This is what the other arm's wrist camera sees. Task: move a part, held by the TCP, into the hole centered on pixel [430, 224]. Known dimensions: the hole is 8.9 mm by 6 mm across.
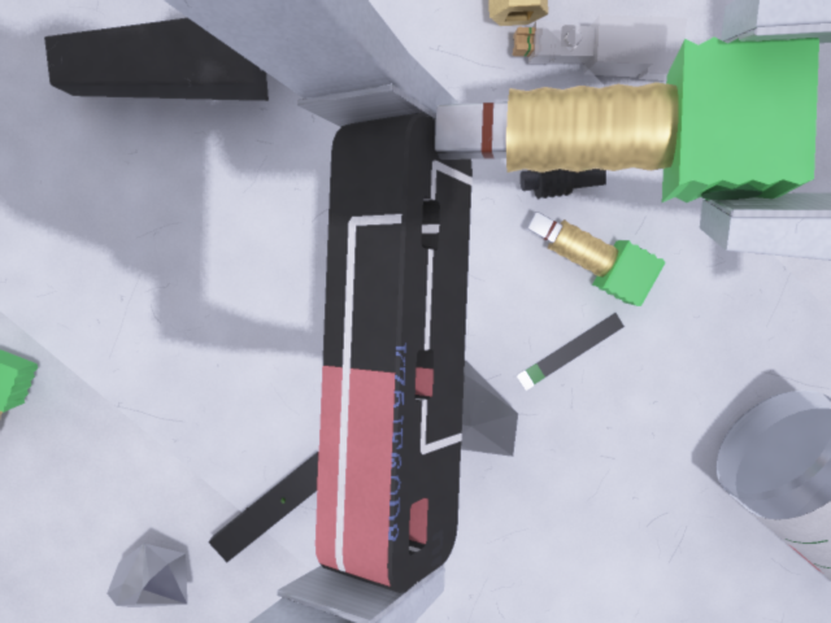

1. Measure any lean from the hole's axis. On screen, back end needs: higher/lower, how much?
Higher, 5°
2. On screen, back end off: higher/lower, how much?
Lower, 5°
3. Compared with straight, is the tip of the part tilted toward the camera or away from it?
The tip is tilted 18° toward the camera.
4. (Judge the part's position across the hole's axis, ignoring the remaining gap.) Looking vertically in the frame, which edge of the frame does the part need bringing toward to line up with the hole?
The bottom edge
